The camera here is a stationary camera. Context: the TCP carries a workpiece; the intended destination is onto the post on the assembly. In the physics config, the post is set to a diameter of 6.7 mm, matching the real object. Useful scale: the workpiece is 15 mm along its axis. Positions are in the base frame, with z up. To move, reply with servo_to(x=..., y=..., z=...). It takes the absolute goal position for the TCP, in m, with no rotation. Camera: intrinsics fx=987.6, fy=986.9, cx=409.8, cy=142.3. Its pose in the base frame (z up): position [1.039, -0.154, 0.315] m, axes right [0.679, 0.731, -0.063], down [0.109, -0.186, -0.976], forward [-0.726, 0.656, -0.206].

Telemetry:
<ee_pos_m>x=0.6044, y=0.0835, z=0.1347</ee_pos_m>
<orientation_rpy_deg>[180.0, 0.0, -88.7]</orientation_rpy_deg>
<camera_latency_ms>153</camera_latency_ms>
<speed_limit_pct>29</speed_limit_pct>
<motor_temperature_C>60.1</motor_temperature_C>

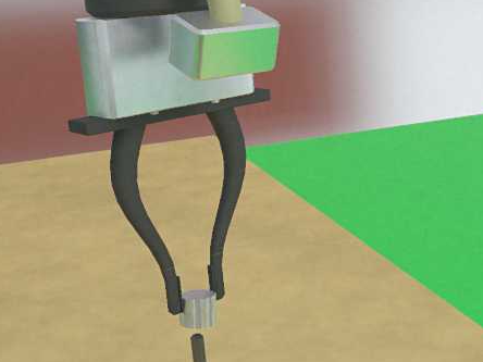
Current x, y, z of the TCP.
x=0.6044, y=0.0835, z=0.1347
